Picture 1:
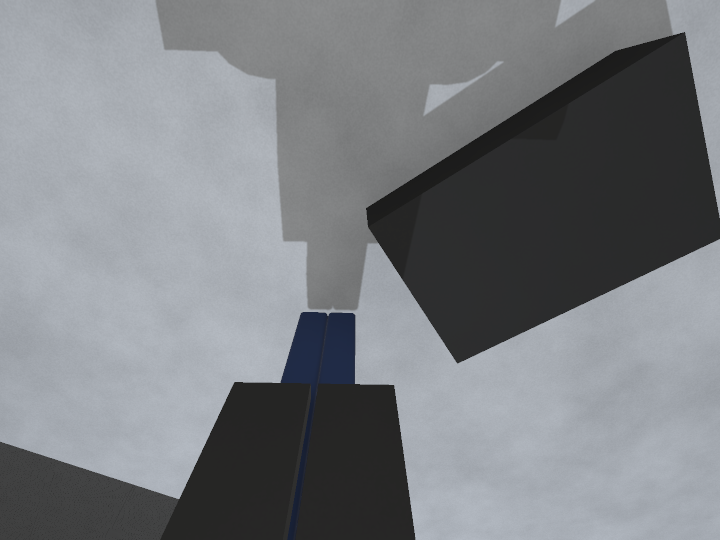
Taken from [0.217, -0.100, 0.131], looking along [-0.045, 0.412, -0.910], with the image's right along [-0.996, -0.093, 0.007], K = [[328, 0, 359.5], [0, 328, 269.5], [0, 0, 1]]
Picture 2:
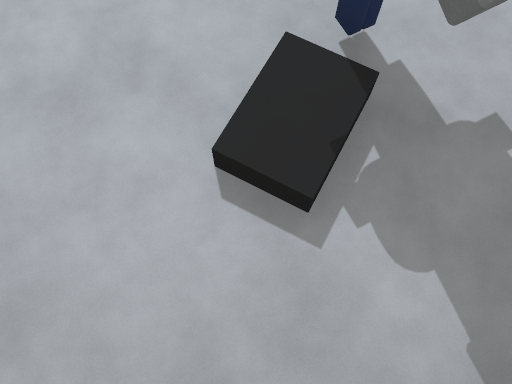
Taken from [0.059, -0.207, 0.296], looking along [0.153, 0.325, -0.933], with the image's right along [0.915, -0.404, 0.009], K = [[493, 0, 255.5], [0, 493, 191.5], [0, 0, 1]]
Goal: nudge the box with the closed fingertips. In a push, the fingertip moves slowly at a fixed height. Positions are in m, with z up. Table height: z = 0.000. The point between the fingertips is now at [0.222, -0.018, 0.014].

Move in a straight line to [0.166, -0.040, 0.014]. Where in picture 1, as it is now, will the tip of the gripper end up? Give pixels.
[468, 295]

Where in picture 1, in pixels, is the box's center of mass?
[529, 221]

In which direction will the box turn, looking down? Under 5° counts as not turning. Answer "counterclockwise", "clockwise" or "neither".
counterclockwise
